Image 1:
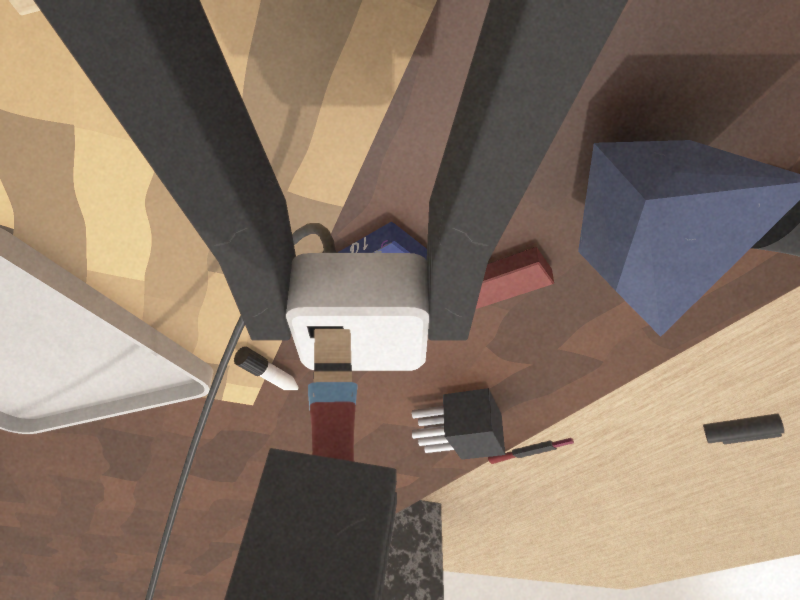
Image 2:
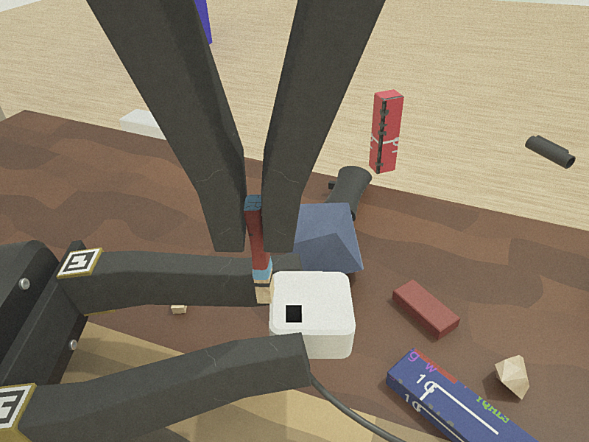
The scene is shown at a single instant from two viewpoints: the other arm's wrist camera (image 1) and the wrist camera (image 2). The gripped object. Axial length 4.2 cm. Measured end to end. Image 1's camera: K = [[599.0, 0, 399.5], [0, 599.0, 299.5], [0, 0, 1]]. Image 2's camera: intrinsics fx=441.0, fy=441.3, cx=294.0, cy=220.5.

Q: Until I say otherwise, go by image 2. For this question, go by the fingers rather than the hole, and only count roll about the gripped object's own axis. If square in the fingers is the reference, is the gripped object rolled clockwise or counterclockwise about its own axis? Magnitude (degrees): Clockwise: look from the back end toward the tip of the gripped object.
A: 7° clockwise
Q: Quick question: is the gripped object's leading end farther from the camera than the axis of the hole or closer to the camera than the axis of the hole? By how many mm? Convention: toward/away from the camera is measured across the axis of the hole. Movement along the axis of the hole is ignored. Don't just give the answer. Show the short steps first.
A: Image 2: tip at (266, 296), hole at (293, 313)
Image 1: tip at (332, 335), hole at (326, 332)
Let g be the gap along the axis, d the offset away from image 2's camera, and s the offset to the right in image 2
s ≈ -10.4 mm
In image 2 it looks 5.9 mm out along the axis: 0.64 g + 0.77 d + 0.04 s = 5.9
In image 1 it looks 0.6 mm out along the axis: 0.89 g - 0.07 d + 0.46 s = 0.6
Solving: g = 6.3 mm, d = 3.0 mm
Final answer: 3.0 mm farther
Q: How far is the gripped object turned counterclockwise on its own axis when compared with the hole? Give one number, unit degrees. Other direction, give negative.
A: -7
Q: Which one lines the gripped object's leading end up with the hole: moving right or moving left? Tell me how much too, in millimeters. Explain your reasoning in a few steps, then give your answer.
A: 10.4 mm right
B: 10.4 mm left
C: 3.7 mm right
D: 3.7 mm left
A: Tip at (266, 296), hole at (293, 313)
Gap along the axis ≈ 6.3 mm
Pushed straight in, it lands at (266, 307)
Its miss has a component of 27.3 px left
Scale that way ≈ 2.63 px/mm
Offset = 27.3 / 2.63 = 10.4 mm
Final answer: A
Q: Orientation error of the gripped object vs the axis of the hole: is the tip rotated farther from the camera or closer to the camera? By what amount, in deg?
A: 4° closer
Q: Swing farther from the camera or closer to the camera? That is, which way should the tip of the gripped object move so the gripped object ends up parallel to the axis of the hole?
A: Farther
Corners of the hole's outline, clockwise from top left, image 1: (306, 325), (343, 325), (345, 338), (309, 338)
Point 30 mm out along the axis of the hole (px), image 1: (317, 460)
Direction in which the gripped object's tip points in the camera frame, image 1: [-0.07, -0.81, 0.58]
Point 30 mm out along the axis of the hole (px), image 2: (295, 255)
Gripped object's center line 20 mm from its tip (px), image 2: (260, 254)
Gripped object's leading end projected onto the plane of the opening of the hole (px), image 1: (333, 309)
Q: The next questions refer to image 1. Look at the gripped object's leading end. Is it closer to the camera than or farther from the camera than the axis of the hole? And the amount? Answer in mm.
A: 10.7 mm closer
